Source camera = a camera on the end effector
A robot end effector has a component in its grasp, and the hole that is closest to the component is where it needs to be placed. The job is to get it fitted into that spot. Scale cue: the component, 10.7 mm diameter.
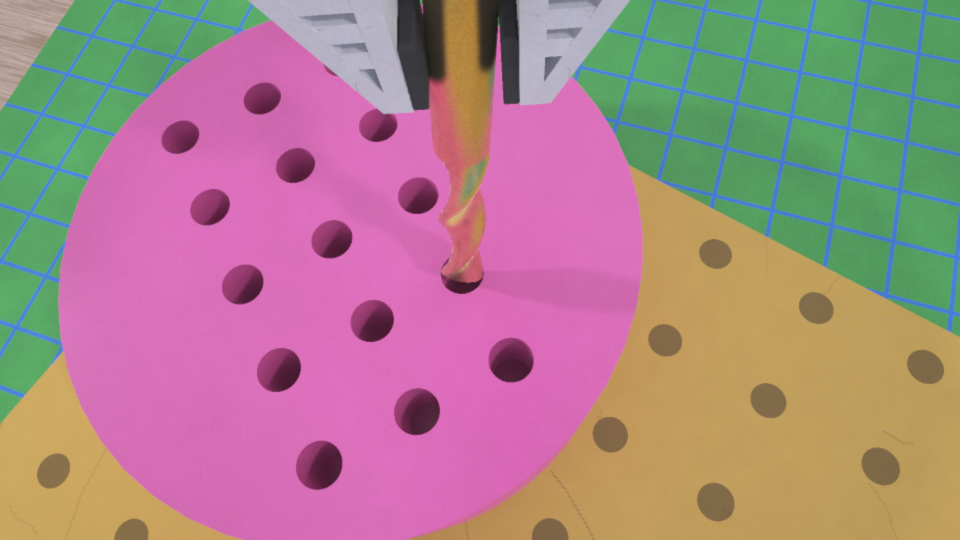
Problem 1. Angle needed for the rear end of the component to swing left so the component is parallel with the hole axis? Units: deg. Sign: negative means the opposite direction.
+6
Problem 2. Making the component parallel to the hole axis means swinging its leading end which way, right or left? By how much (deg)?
Right, 6°
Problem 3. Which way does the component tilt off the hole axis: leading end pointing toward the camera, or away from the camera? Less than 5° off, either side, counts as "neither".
neither
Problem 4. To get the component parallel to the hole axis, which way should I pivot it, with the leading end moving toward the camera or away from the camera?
Away
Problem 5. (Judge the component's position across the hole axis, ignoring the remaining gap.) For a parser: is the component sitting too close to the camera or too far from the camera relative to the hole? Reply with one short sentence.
It is too close to the camera.
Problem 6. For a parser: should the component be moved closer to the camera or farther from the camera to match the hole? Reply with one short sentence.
It should be moved farther from the camera.
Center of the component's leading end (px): [462, 273]
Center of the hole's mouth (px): [462, 273]
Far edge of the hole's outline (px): [457, 254]
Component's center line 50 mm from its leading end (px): [461, 161]
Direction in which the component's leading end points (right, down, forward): [-0.02, 0.43, 0.90]
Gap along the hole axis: 2.0 mm
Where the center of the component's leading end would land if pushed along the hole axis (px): [462, 276]
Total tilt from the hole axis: 7°
